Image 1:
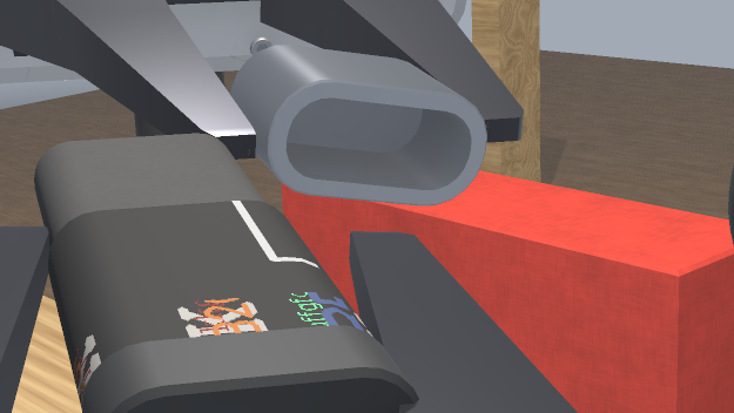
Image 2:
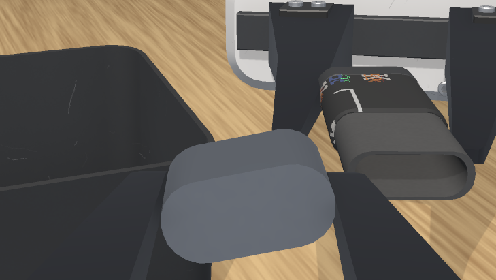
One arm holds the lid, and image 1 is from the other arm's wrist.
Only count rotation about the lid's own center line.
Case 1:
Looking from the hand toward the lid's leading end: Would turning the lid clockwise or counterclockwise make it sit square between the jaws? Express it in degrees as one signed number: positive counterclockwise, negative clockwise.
-11
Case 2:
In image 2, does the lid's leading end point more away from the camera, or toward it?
Away
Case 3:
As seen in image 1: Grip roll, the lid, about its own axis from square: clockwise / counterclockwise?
Clockwise
